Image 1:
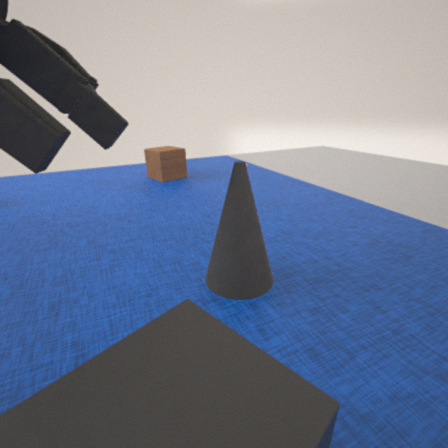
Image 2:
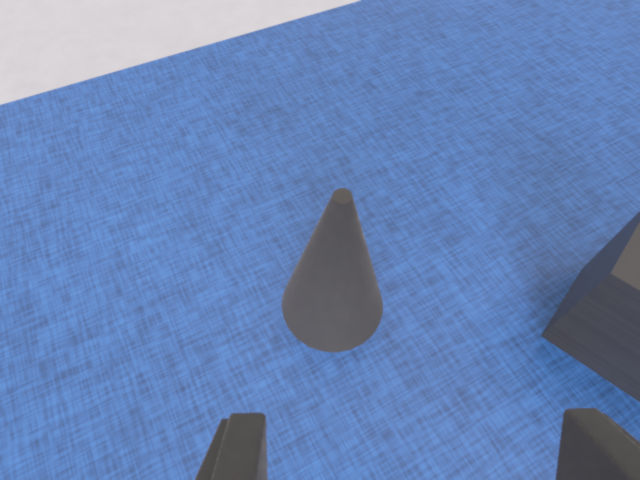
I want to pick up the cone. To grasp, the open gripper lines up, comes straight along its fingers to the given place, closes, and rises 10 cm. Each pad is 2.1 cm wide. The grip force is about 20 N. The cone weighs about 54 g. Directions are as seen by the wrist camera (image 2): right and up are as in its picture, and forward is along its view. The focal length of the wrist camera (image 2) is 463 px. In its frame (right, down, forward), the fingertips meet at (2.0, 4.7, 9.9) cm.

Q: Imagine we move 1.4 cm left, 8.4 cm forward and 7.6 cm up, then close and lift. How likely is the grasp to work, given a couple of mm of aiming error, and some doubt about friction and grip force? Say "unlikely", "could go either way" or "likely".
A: could go either way

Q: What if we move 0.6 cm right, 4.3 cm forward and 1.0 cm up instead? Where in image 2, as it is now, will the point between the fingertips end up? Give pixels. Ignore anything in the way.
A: (405, 360)

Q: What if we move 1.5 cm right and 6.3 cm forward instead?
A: (420, 374)
